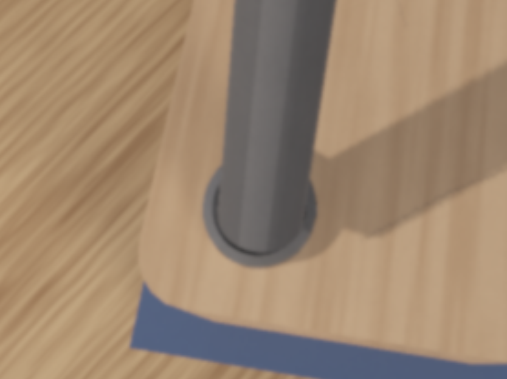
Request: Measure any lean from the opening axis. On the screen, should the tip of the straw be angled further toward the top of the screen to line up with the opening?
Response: Yes

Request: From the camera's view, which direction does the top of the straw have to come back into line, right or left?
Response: Left

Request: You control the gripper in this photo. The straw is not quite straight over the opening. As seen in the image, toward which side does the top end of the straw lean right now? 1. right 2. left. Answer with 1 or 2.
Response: 1

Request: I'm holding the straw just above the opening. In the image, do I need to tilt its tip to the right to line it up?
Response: Yes

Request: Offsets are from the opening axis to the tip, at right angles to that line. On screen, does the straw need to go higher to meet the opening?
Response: Yes
